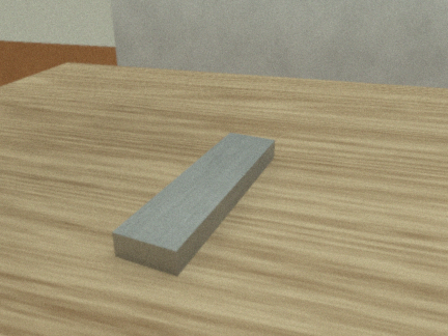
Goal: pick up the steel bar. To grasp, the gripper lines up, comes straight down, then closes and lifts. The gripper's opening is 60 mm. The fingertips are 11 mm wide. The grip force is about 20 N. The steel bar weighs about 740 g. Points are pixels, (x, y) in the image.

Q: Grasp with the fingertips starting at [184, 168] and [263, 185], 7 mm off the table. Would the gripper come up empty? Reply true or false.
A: false
